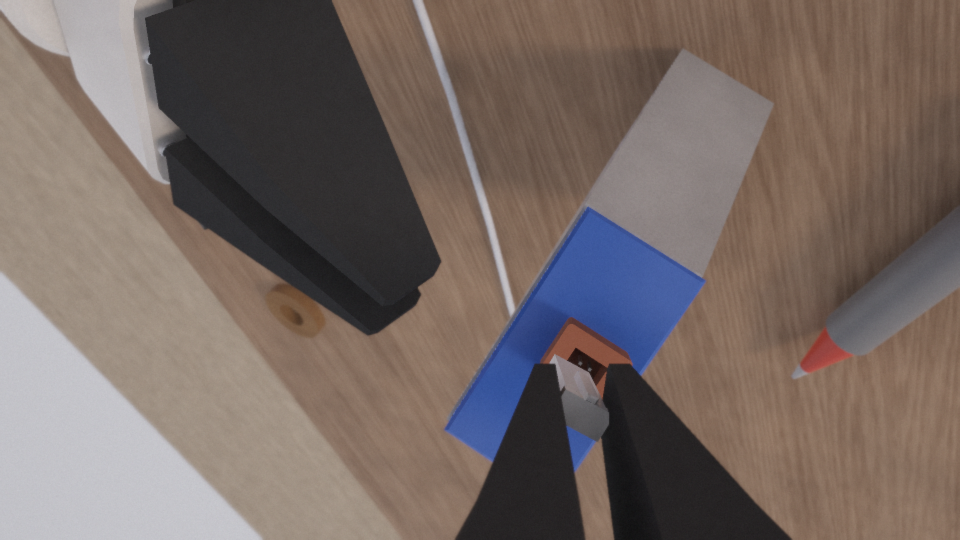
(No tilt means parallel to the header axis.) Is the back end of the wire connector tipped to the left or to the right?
right

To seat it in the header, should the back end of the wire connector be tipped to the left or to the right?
left

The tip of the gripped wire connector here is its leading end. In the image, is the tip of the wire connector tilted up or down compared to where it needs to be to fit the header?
up

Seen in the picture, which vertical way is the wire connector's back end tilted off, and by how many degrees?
Down, 5°

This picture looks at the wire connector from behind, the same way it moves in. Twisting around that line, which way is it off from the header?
Counterclockwise.

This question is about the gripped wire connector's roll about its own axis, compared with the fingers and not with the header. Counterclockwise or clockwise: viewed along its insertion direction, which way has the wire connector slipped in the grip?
It has slipped clockwise in the grip.

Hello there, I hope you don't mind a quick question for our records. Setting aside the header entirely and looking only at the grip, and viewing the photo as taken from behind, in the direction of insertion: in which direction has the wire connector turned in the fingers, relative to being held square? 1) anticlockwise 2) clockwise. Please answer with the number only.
2

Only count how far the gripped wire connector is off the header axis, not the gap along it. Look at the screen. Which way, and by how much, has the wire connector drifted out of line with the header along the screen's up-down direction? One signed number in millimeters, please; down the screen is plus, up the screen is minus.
-2.2 mm

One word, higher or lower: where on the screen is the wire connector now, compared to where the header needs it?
higher

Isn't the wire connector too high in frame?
Yes

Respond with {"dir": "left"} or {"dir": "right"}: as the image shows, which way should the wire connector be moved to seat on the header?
{"dir": "right"}

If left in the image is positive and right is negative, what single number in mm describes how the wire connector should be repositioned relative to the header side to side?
-4.3 mm

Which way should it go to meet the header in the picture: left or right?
Right
